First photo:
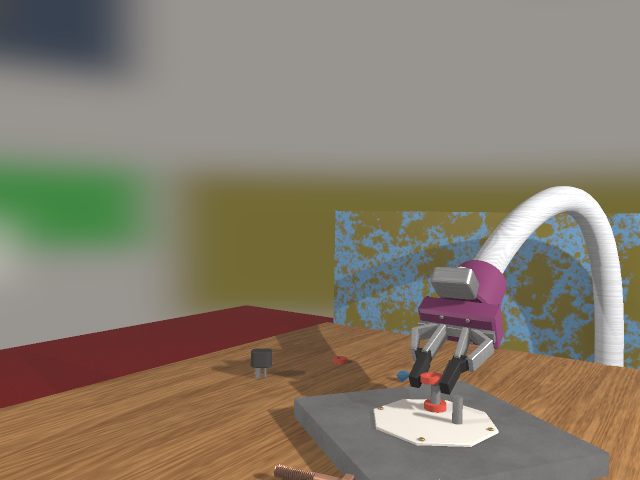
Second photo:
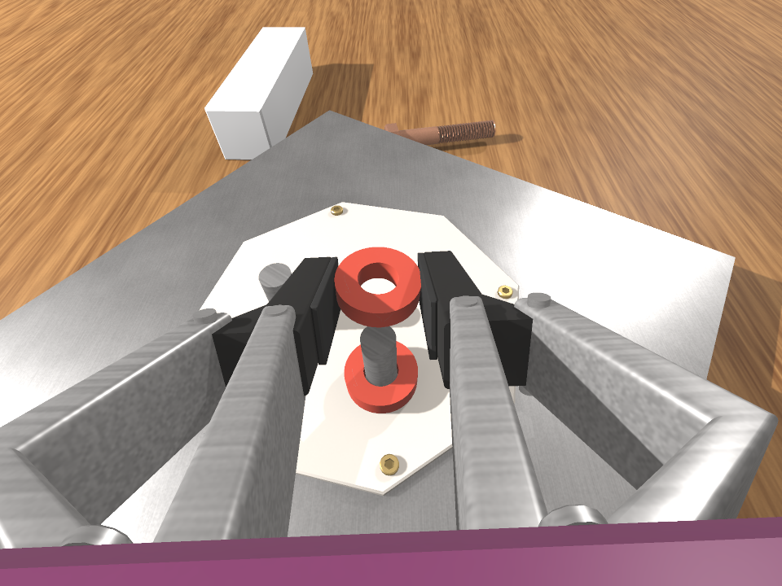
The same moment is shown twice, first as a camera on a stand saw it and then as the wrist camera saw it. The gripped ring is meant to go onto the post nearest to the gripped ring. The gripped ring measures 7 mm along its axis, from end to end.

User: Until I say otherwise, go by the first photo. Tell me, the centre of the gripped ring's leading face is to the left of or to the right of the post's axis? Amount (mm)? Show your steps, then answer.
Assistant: Lower end at (431, 381), post at (435, 384)
Gap along the axis ≈ 6.7 mm
Pushed straight on, it lands at (431, 387)
Its miss has a component of 4.2 px to the left
Scale that way ≈ 0.87 px/mm
Offset = 4.2 / 0.87 = 4.8 mm
Answer: left, 4.8 mm
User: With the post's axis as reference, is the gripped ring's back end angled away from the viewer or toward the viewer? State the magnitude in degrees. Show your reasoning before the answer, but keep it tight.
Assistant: If it were straight, the gripped ring would be seen about 73° from end-on
It's seen about 74° from end-on
Its back end leans 74 - 73 = 1° away from the viewer, so its lower end points toward the viewer
Answer: away, 1 degree
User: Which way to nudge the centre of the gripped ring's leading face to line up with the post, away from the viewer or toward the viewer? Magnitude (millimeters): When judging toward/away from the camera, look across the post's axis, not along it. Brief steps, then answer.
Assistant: The first photo: lower end at (431, 381), post at (435, 384)
The second photo: lower end at (378, 293), post at (378, 338)
Let g be the gap along the axis, d the offset away from the first photo's camera, and s the offset to the right in the first photo
s ≈ -4.8 mm
In the first photo it looks 3.1 mm out along the axis: 0.96 g + 0.29 d = 3.1
In the second photo it looks 13.9 mm out along the axis: 0.52 g - 0.82 d - 0.25 s = 13.9
Solving: g = 6.6 mm, d = -11.3 mm
Answer: away, 11.3 mm
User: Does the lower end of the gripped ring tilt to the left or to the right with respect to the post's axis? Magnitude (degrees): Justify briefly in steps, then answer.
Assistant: Lower end at (431, 381)
10 mm back along its center line: (431, 373)
If it were straight, that would be at (431, 373)
The difference has a component of 0.5 px to the left
At about 0.88 px/mm, that's 0.5 / 0.88 = 0.6 mm
Its back end leans asin(0.6 / 10) = 3° that way, so its lower end points to the right
Answer: right, 3 degrees
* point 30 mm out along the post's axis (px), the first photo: (436, 359)
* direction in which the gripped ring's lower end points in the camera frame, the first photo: [0.03, 1.00, 0.02]
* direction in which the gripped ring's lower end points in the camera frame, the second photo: [-0.03, 0.62, 0.78]
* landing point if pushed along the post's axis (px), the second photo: (379, 305)
